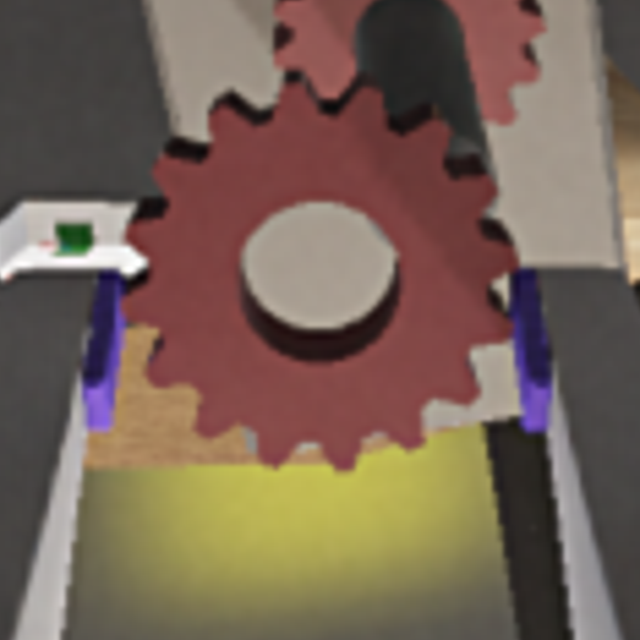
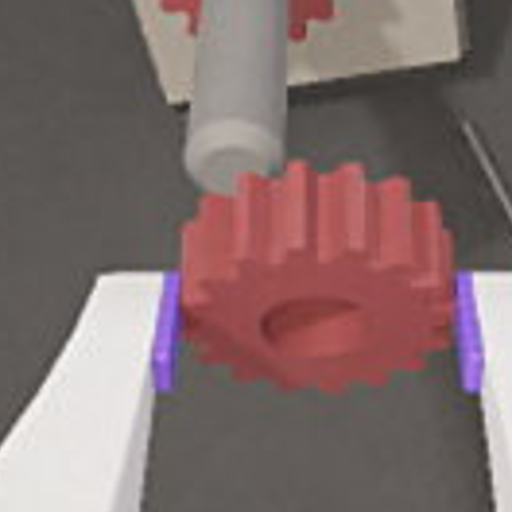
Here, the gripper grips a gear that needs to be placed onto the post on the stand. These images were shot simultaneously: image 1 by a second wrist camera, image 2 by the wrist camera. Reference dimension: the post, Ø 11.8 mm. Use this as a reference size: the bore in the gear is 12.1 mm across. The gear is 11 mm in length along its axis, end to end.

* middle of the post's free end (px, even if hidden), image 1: (432, 204)
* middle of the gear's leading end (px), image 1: (319, 254)
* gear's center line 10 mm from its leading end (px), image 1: (319, 282)
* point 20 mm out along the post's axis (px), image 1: (447, 306)
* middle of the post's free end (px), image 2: (233, 172)
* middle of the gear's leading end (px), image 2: (316, 245)
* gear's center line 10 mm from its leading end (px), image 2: (316, 322)
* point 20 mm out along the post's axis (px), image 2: (225, 294)
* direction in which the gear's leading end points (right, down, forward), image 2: [0.00, -0.86, 0.51]
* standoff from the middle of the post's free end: 11.8 mm
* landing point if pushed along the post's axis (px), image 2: (316, 176)
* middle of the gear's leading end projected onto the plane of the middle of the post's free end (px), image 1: (319, 197)
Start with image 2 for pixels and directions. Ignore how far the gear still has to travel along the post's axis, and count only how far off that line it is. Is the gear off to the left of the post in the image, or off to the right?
It's off to the right.
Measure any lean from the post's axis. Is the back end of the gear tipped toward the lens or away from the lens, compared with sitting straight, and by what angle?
Away from the lens, 12°
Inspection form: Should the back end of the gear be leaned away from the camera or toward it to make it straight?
The back end should be leaned 12° toward the camera.
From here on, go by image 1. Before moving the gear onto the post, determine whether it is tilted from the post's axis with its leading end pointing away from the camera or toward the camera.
away
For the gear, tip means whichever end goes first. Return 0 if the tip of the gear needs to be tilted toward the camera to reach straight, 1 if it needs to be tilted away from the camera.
0
